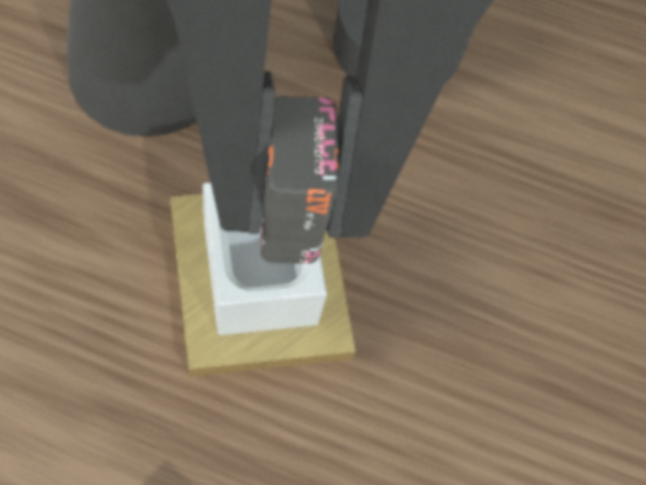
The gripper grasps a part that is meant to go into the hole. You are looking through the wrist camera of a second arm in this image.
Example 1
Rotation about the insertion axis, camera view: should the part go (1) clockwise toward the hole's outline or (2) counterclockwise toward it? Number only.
2
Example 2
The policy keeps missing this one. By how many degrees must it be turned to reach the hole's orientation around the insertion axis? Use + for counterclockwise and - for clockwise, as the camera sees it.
8.7°
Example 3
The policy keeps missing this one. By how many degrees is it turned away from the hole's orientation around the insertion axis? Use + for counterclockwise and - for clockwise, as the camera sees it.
-8.7°
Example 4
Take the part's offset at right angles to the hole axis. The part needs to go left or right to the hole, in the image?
Left
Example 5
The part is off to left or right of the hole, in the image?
Right
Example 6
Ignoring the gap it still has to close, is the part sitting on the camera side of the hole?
Yes
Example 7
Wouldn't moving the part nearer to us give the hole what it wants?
No
